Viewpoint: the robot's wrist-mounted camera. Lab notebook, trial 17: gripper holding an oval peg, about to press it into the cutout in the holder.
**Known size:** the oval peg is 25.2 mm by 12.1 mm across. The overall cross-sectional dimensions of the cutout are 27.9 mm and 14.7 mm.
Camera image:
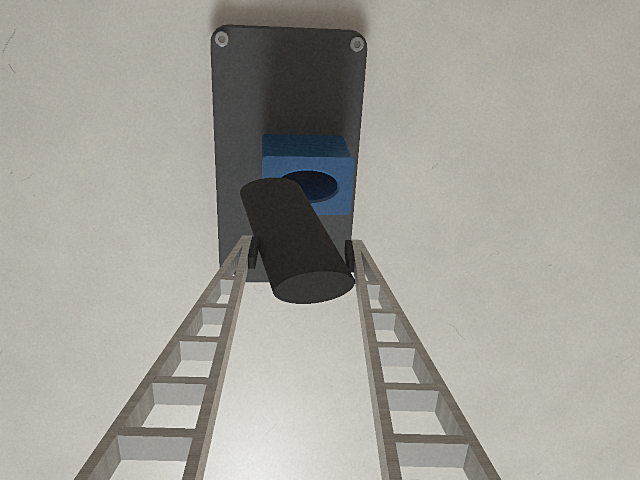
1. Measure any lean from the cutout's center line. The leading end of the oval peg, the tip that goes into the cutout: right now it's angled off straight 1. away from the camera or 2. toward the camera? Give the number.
2
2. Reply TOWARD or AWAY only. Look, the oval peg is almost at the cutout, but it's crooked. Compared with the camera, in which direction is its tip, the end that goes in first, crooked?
TOWARD
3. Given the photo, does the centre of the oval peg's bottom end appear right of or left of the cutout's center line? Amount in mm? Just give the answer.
16 mm left
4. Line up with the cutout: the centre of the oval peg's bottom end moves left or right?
Right
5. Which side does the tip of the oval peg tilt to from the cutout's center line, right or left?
Left
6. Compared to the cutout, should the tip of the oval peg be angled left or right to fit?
Right.
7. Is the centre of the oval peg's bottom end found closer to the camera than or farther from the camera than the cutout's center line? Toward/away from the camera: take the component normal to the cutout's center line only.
Closer
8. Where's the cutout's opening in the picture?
(307, 186)
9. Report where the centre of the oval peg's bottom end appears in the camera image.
(270, 190)
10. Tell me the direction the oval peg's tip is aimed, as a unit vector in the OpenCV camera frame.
[-0.26, -0.47, 0.84]
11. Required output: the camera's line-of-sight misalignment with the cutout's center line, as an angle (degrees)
22
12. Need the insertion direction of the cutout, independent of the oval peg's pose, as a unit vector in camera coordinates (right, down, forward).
[-0.10, -0.45, 0.89]
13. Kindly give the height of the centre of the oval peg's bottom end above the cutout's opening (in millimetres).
23
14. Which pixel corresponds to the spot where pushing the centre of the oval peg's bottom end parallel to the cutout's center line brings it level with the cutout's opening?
(269, 171)
